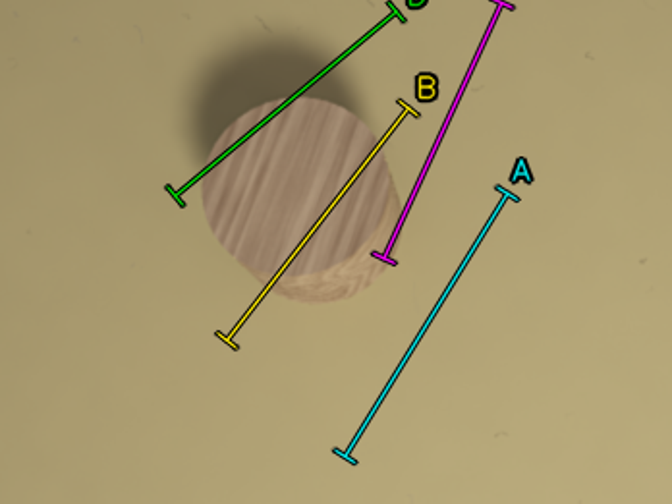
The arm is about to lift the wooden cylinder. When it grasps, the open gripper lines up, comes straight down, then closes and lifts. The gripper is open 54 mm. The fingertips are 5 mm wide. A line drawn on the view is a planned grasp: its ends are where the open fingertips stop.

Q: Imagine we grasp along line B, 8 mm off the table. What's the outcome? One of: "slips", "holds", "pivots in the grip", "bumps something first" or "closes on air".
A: holds
